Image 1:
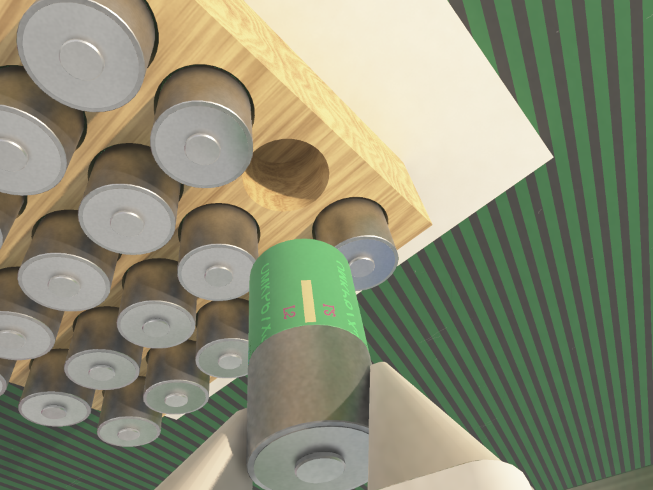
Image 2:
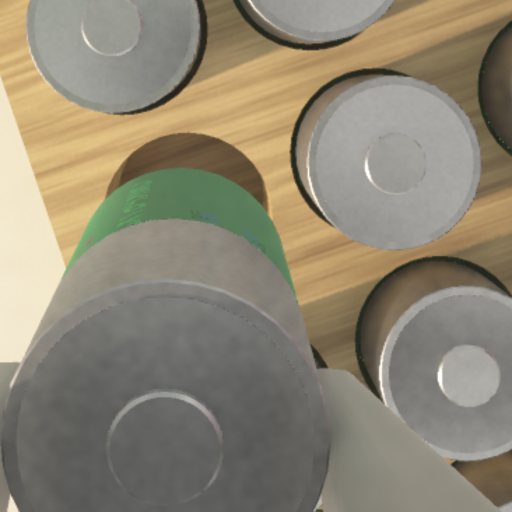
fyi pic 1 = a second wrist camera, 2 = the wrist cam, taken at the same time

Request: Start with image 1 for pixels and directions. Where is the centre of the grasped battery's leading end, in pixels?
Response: (300, 277)
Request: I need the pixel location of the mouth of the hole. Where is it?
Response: (286, 177)
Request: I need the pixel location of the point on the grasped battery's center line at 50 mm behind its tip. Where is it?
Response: (319, 464)
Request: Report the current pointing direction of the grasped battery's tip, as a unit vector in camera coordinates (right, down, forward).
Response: [-0.11, -0.61, 0.78]
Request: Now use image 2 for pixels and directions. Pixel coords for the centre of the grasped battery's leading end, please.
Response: (180, 270)
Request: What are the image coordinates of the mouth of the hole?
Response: (187, 217)
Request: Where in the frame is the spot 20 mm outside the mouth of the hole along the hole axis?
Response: (184, 236)
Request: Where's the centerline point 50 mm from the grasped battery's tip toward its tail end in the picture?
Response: (165, 443)
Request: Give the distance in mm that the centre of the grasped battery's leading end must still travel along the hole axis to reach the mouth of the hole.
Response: 46 mm
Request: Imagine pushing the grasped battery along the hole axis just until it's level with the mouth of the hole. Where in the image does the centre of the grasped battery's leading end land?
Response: (188, 219)
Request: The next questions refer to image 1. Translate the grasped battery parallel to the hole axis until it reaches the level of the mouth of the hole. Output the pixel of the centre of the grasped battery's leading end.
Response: (285, 176)
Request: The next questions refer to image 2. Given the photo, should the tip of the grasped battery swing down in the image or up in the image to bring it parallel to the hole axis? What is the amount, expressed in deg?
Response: down, 5°
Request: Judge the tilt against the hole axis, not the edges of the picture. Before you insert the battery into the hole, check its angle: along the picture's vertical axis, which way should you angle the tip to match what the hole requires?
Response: Down
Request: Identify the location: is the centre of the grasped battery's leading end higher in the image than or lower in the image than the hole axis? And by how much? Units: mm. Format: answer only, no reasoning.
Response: 0 mm
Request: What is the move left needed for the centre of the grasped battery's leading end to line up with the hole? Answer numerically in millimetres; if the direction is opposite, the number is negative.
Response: 0
